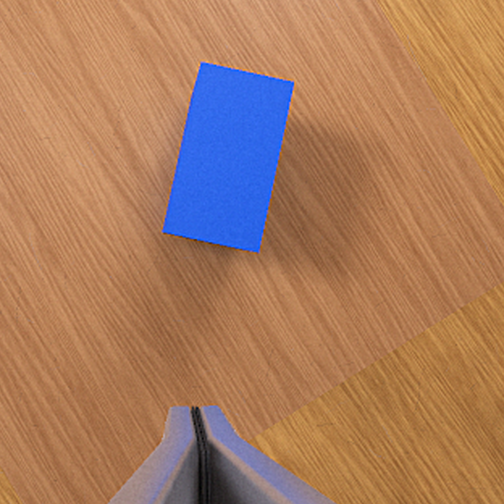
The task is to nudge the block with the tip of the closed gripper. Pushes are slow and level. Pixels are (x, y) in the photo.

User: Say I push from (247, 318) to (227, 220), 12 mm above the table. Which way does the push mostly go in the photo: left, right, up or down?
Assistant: up

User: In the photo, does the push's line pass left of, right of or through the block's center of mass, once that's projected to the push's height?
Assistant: Through it

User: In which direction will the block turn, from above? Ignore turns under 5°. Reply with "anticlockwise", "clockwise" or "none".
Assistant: none
